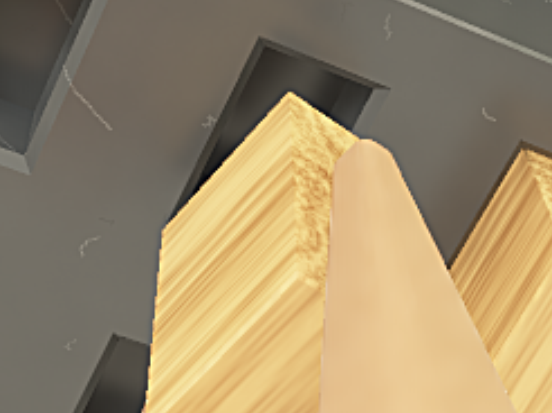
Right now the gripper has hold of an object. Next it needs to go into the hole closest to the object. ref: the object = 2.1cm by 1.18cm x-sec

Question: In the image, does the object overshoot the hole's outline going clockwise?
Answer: Yes.
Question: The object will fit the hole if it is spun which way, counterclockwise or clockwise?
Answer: counterclockwise
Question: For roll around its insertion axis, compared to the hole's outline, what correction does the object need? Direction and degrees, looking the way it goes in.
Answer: Counterclockwise 13.5°
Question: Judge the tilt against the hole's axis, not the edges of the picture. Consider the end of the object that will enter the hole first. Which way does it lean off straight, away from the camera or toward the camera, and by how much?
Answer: Toward the camera, 3.2°
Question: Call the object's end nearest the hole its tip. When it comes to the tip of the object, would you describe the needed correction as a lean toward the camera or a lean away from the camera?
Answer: Away
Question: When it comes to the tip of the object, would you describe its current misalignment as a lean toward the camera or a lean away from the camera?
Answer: Toward
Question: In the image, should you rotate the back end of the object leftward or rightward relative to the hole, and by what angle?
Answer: Rightward, 2.2°
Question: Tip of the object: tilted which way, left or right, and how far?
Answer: 2.2° to the right
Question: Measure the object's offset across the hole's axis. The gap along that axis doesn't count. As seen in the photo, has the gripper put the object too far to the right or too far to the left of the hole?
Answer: It has put it too far to the left.
